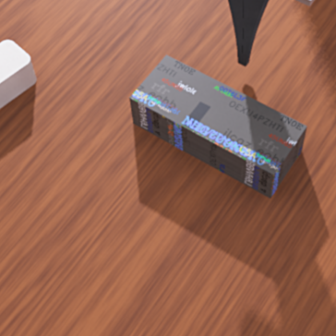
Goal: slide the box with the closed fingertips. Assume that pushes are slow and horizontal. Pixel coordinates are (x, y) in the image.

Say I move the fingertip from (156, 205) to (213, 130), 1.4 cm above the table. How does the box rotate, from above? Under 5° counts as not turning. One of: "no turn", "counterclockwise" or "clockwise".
no turn
